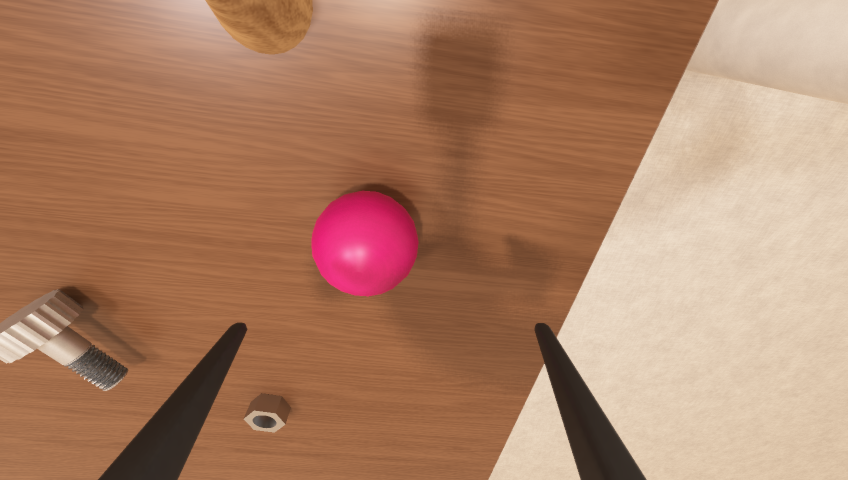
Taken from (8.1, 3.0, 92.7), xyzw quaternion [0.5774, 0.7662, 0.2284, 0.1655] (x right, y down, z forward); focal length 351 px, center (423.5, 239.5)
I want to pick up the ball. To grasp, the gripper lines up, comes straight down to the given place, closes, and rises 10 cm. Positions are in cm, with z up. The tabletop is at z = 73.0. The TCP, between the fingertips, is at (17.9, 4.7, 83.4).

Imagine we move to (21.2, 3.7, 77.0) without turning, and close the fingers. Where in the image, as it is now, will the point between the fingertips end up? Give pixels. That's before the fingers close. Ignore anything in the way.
(368, 279)

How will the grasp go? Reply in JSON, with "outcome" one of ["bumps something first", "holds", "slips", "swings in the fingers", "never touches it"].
{"outcome": "slips"}

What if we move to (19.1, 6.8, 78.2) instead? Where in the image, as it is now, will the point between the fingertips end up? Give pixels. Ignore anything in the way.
(431, 275)

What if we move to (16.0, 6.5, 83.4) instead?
(452, 299)
